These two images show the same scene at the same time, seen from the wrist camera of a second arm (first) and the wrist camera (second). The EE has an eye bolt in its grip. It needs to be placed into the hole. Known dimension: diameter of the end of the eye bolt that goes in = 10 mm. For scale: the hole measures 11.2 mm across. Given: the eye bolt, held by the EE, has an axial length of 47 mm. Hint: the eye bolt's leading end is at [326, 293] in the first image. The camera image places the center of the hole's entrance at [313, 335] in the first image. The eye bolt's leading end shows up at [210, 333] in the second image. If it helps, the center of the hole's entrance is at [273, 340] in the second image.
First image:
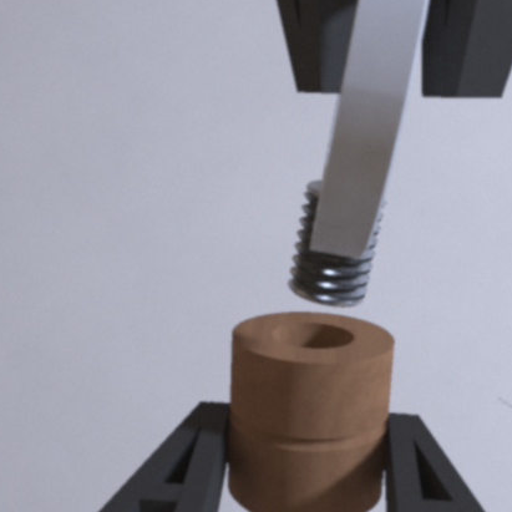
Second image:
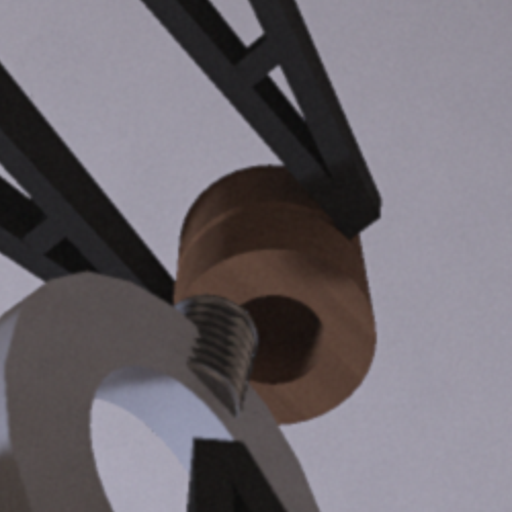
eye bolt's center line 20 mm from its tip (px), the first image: [358, 131]
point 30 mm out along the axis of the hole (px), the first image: [326, 107]
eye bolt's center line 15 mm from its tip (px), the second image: [184, 420]
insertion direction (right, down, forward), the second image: [0.08, -0.45, 0.89]
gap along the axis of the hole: 8 mm
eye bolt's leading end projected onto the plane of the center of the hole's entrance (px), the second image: [211, 294]
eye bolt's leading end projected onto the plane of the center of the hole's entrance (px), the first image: [322, 356]
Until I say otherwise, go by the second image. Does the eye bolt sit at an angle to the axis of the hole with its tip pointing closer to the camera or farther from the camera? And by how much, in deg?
2 degrees closer
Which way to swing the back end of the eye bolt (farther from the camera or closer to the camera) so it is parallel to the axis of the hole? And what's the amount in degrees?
2 degrees closer
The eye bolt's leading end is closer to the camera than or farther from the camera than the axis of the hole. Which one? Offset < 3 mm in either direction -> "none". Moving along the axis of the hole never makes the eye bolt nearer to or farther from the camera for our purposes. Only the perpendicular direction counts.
closer
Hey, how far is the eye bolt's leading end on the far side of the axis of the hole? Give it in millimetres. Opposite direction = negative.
-6
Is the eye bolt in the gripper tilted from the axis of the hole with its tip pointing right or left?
right
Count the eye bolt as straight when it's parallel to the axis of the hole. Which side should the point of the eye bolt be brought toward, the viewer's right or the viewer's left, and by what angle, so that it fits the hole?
The viewer's left, 8°
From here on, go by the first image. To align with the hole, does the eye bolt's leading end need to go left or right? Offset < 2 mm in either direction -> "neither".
neither
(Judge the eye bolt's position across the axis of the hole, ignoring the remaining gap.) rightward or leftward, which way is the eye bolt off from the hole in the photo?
rightward
